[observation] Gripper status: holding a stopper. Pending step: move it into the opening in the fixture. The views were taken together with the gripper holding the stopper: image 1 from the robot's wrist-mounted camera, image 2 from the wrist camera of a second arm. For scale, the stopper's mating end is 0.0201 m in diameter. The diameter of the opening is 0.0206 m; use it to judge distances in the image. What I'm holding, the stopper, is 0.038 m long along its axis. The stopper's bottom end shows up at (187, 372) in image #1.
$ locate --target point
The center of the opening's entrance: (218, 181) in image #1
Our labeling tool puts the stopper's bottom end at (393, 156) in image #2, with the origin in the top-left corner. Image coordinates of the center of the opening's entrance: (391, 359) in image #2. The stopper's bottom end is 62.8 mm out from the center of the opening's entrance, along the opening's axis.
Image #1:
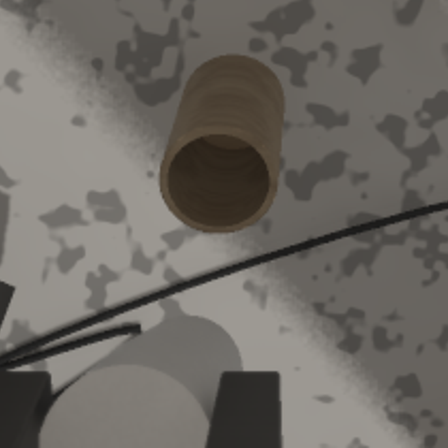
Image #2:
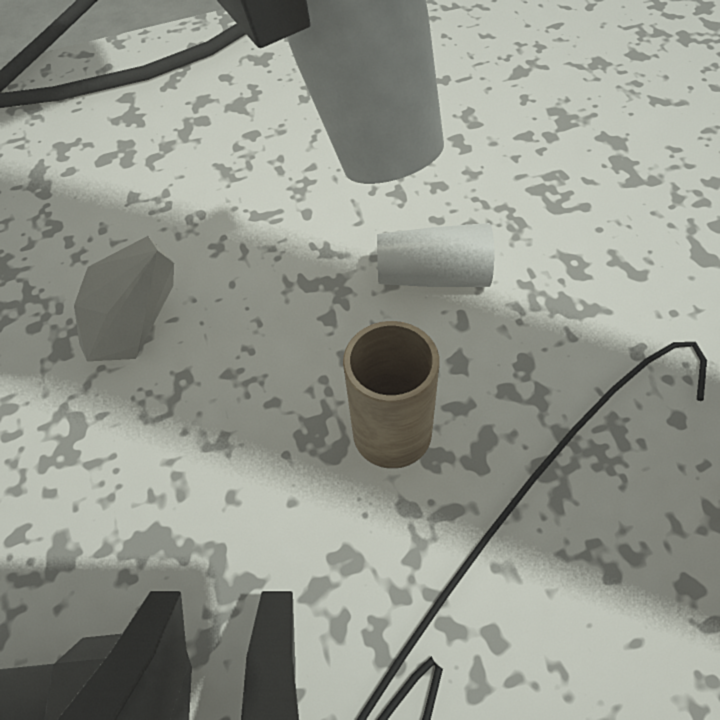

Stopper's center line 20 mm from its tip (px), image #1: (158, 412)
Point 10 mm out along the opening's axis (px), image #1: (214, 204)
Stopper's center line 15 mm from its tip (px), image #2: (368, 64)
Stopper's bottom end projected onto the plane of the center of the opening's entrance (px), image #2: (394, 359)
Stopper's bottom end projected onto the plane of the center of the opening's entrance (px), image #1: (222, 183)
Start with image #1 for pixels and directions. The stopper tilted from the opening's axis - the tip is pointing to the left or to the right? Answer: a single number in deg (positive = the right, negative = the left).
8
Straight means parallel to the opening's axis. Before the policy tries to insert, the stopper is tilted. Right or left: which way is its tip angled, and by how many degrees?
Right, 8 degrees
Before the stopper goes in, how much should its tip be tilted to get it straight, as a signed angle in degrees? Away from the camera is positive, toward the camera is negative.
-19°
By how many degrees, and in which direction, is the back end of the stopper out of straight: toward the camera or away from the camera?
19°, toward the camera
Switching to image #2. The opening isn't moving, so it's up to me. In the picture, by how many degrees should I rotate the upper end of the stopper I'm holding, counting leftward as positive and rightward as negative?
-14°
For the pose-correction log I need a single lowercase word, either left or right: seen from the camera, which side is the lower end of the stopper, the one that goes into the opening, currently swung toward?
right
